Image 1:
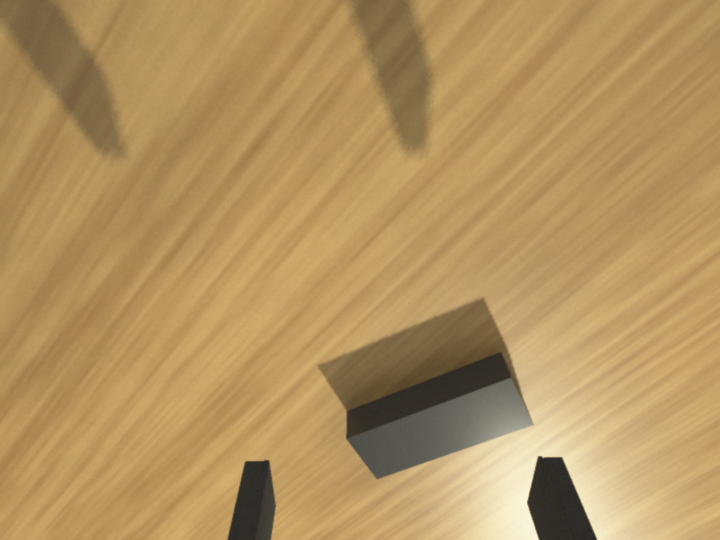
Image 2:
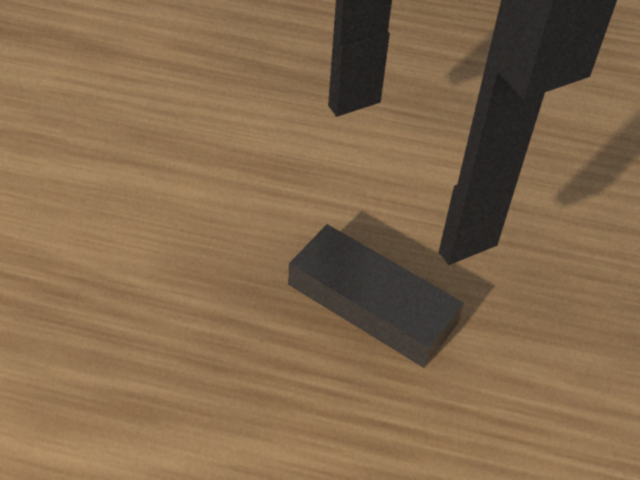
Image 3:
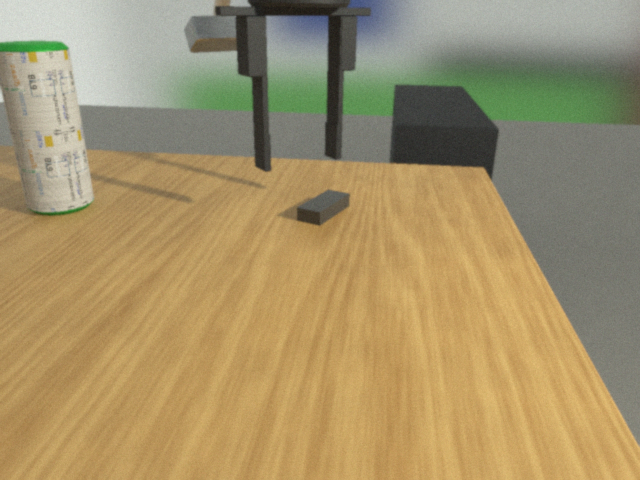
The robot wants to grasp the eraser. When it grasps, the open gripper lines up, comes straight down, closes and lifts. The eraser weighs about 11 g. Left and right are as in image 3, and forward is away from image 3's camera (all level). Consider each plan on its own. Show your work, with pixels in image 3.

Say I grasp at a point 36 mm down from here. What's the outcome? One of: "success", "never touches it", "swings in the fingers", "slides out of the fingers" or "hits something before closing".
Open fingertips: (267, 210) and (329, 197)
Their height above the table: 6 mm
Way in: a finger hits the eraser at (335, 194).
Answer: hits something before closing

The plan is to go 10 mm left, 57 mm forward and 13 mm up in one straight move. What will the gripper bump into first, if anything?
Path of the gripper's tip: (299, 163) to (290, 132)
Height above the table: 42 mm to 56 mm
Nothing is in the way.
Answer: Nothing

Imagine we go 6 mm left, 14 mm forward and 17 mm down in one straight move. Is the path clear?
Path of the gripper's tip: (299, 163) to (293, 177)
Height above the table: 42 mm to 26 mm
Nothing is in the way.
Answer: Yes.

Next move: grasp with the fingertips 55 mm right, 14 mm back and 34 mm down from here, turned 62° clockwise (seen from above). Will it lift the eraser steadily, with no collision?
Open fingertips: (330, 201) and (400, 214)
Their height above the table: 9 mm
Way in: a finger hits the eraser at (326, 201).
Answer: No

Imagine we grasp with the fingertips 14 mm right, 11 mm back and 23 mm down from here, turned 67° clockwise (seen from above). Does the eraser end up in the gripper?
Open fingertips: (284, 186) and (348, 200)
Their height above the table: 20 mm
Way in: clear.
Between the pads: nothing. They close 8 mm short of it.
Answer: No.
